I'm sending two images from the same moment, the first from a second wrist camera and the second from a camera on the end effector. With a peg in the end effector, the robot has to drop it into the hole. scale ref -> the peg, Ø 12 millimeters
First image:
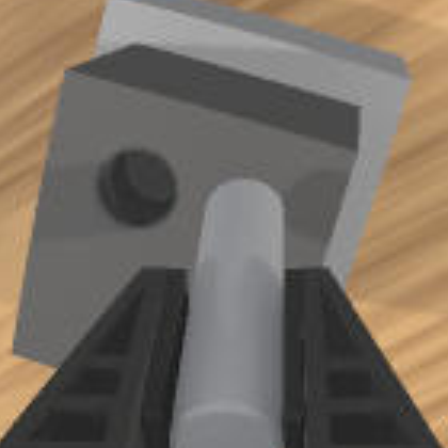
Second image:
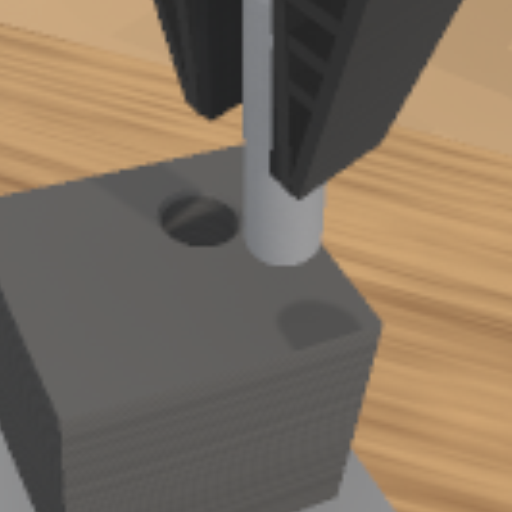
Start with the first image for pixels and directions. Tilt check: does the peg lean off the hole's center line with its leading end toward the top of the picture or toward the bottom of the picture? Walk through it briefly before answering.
Leading end at (244, 211)
50 mm back along its center line: (226, 433)
If it were straight, that would be at (180, 345)
The difference has a component of 93.1 px toward the bottom of the picture
At about 8.62 px/mm, that's 93.1 / 8.62 = 10.8 mm
Its back end leans asin(10.8 / 50) = 12° that way, so its leading end points toward the top of the picture
=> up

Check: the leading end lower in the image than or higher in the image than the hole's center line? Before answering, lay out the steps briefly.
Leading end at (244, 211), hole at (136, 190)
Gap along the axis ≈ 9.8 mm
Pushed straight in, it lands at (252, 195)
Its miss has a component of 4.9 px toward the bottom of the picture
Scale that way ≈ 5.91 px/mm
Offset = 4.9 / 5.91 = 0.8 mm
=> lower

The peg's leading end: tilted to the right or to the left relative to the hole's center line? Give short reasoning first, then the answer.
Leading end at (244, 211)
50 mm back along its center line: (226, 433)
If it were straight, that would be at (180, 345)
The difference has a component of 38.6 px to the right
At about 9.49 px/mm, that's 38.6 / 9.49 = 4.1 mm
Its back end leans asin(4.1 / 50) = 5° that way, so its leading end points to the left
=> left

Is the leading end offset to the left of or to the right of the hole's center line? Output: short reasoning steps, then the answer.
Leading end at (244, 211), hole at (136, 190)
Gap along the axis ≈ 9.8 mm
Pushed straight in, it lands at (252, 195)
Its miss has a component of 116.1 px to the right
Scale that way ≈ 5.98 px/mm
Offset = 116.1 / 5.98 = 19.4 mm
=> right

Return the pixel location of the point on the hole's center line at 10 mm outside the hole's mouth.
(121, 206)

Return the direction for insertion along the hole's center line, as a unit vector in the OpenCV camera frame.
[0.05, -0.35, 0.94]

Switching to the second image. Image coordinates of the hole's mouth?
(200, 217)

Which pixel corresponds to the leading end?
(283, 237)

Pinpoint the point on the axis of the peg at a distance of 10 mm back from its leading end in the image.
(284, 197)

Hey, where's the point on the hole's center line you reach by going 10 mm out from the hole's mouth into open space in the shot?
(205, 171)

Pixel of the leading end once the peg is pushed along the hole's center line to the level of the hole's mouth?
(275, 283)
